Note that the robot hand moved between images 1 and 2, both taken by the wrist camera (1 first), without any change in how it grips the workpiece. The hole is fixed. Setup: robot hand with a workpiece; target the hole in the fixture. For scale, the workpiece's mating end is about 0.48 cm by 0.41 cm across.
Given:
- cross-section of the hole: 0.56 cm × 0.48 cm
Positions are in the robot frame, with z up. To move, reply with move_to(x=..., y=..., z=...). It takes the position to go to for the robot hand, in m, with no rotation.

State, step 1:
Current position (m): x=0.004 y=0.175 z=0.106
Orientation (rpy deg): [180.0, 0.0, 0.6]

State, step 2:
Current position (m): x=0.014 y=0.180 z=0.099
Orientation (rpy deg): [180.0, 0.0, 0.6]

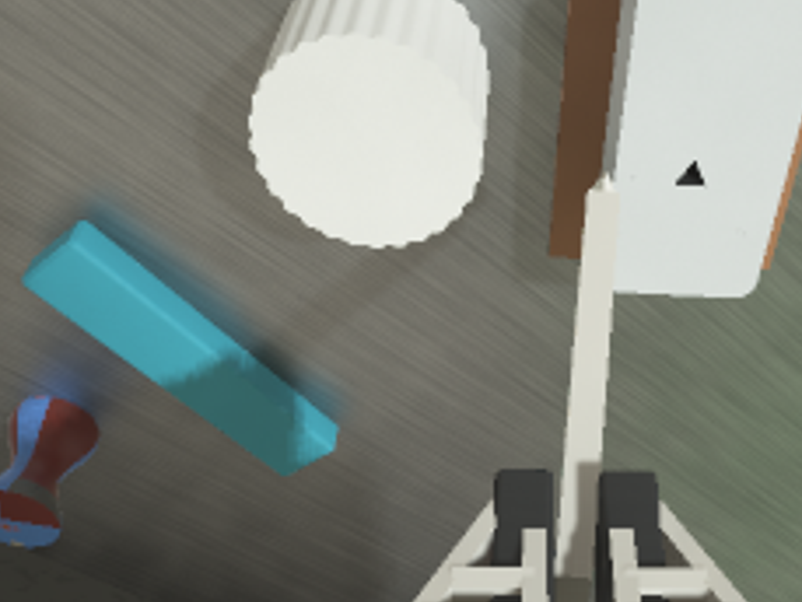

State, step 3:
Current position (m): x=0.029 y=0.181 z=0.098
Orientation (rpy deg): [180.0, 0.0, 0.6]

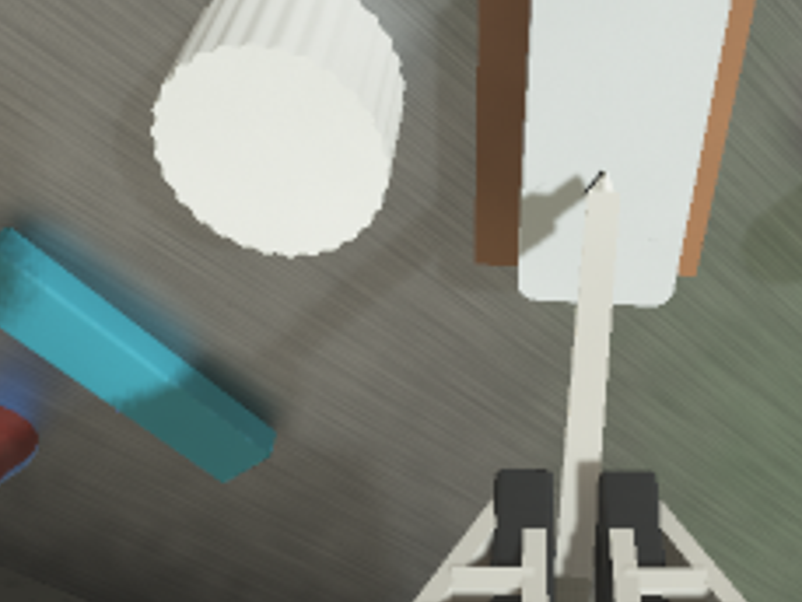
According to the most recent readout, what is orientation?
[180.0, 0.0, 0.6]
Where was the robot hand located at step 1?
x=0.004 y=0.175 z=0.106
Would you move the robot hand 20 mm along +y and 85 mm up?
move_to(x=0.029, y=0.201, z=0.183)
